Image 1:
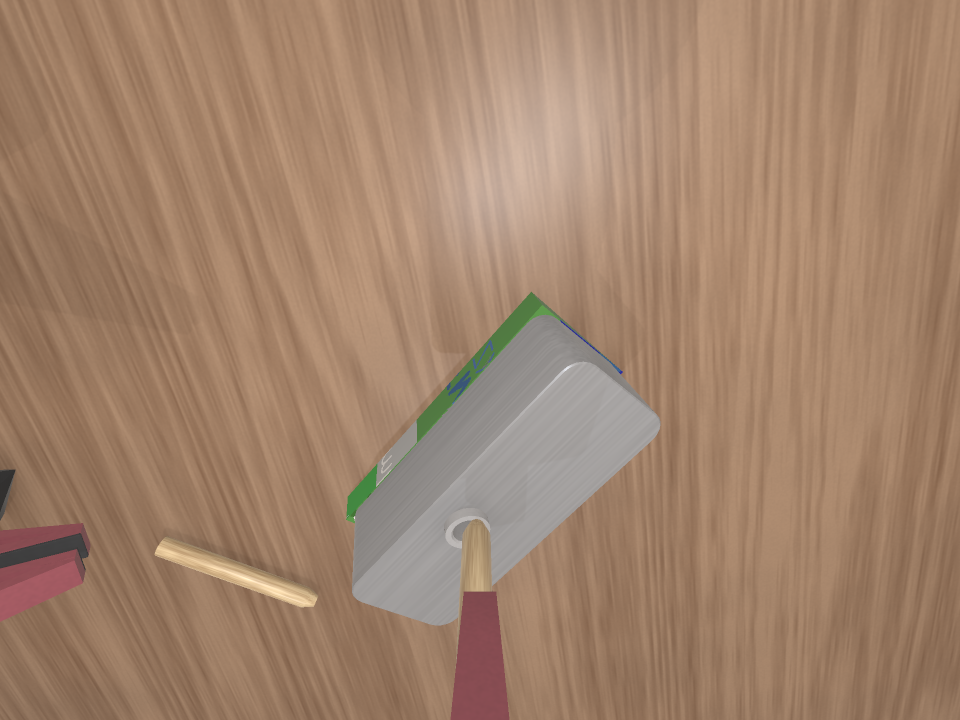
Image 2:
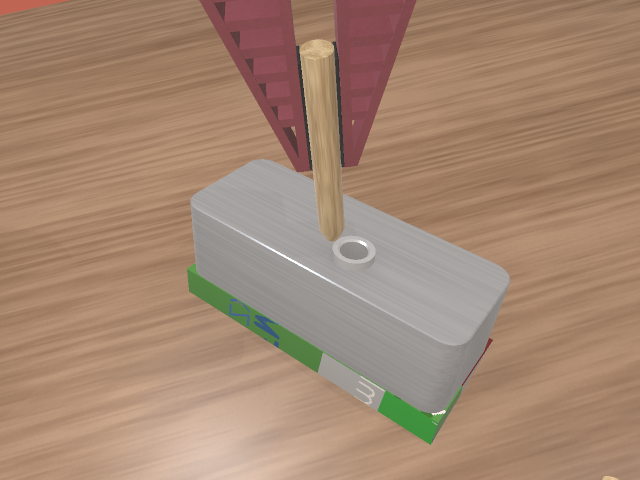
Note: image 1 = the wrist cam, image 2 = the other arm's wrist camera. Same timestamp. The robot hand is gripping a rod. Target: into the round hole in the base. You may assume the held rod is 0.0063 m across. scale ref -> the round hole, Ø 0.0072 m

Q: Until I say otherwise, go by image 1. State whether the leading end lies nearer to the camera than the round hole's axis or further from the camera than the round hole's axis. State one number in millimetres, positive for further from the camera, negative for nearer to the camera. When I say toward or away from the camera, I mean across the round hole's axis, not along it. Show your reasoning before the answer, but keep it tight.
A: Image 1: leading end at (476, 525), round hole at (468, 532)
Image 2: leading end at (332, 236), round hole at (354, 249)
Let g be the gap along the axis, d the offset away from image 1's camera, and s the offset to the right in image 1
s ≈ 2.3 mm
In image 1 it looks -1.0 mm out along the axis: 0.76 g + 0.64 d - 0.01 s = -1.0
In image 2 it looks -5.7 mm across the axis (right is positive): 0.93 d - 0.37 s = -5.7
Solving: g = 3.1 mm, d = -5.2 mm
Answer: -5.2
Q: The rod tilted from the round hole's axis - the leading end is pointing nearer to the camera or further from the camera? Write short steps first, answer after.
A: Leading end at (476, 525)
10 mm back along its center line: (476, 557)
If it were straight, that would be at (485, 562)
The difference has a component of 5.7 px nearer to the camera
At about 3.11 px/mm, that's 5.7 / 3.11 = 1.8 mm
Its back end leans asin(1.8 / 10) = 10° that way, so its leading end points further from the camera
Answer: Further
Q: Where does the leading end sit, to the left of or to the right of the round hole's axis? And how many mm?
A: Right, 2.3 mm
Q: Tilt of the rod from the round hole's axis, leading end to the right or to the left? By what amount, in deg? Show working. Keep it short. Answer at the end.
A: Leading end at (476, 525)
10 mm back along its center line: (476, 557)
If it were straight, that would be at (485, 562)
The difference has a component of 8.0 px to the left
At about 4.79 px/mm, that's 8.0 / 4.79 = 1.7 mm
Its back end leans asin(1.7 / 10) = 10° that way, so its leading end points to the right
Answer: Right, 10°
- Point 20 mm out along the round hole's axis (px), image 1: (485, 610)
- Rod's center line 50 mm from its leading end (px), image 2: (317, 62)
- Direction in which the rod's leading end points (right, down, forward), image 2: [0.07, 0.63, 0.77]
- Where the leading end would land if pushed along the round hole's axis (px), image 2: (331, 245)
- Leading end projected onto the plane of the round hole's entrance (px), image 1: (474, 515)
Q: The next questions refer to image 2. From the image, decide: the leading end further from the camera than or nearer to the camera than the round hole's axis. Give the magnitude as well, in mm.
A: Further, 0.4 mm
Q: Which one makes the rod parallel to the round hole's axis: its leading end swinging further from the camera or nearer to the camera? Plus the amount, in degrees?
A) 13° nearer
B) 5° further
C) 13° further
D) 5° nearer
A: A
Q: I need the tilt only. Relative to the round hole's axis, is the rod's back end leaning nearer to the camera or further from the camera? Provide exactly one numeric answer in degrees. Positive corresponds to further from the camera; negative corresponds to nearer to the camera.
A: -13
